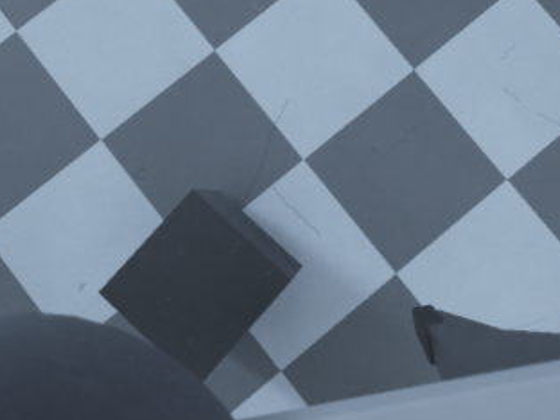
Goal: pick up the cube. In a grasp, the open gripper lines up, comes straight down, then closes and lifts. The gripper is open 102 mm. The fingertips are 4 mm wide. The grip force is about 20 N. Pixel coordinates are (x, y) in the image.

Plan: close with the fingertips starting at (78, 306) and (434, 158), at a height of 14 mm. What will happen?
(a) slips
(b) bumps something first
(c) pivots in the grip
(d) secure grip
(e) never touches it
d
